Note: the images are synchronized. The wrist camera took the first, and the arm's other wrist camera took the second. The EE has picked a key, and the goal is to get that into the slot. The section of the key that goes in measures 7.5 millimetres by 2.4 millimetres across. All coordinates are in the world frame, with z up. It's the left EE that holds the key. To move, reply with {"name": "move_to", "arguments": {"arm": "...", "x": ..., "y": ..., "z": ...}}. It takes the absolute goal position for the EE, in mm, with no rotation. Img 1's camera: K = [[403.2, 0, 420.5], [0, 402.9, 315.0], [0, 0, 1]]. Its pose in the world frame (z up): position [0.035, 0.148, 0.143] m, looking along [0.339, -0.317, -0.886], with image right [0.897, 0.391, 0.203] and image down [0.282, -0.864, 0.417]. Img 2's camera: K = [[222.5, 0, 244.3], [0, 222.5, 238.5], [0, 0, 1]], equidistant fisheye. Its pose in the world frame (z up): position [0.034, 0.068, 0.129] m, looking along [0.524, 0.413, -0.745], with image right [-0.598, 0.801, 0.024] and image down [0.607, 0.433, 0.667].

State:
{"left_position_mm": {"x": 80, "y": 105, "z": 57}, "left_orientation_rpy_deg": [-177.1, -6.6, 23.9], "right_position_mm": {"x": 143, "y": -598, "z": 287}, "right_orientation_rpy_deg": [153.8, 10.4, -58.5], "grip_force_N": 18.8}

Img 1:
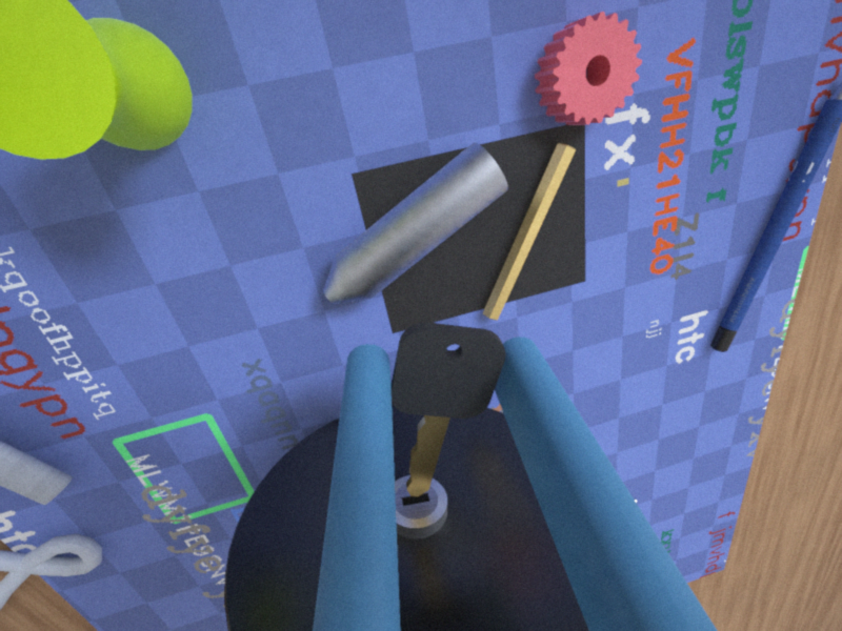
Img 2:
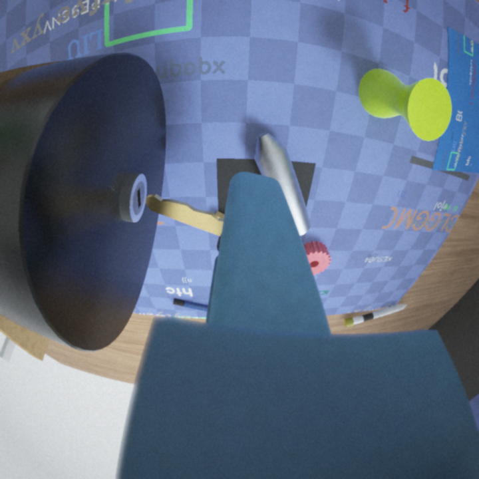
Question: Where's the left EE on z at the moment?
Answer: 57
